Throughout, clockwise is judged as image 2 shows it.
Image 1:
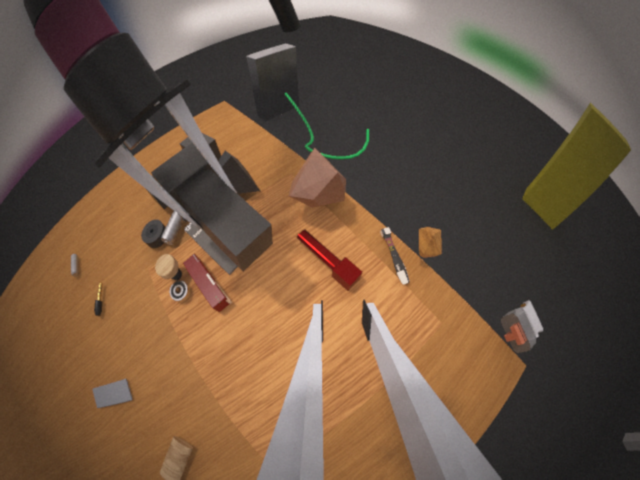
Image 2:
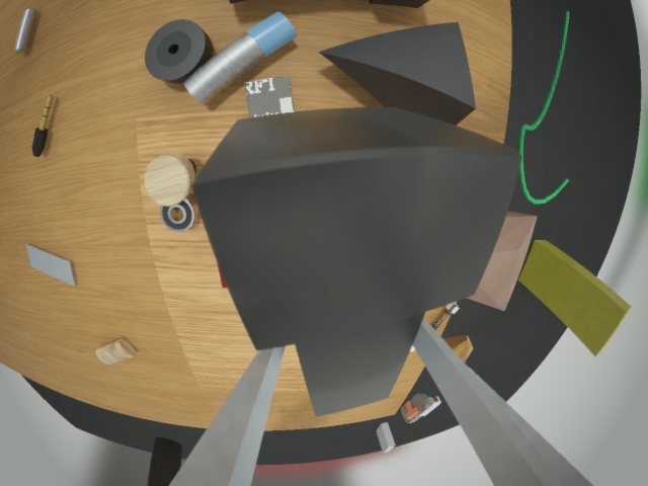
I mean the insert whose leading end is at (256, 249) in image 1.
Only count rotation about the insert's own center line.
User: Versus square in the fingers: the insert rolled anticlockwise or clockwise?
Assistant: anticlockwise
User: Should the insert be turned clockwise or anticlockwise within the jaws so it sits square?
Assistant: clockwise
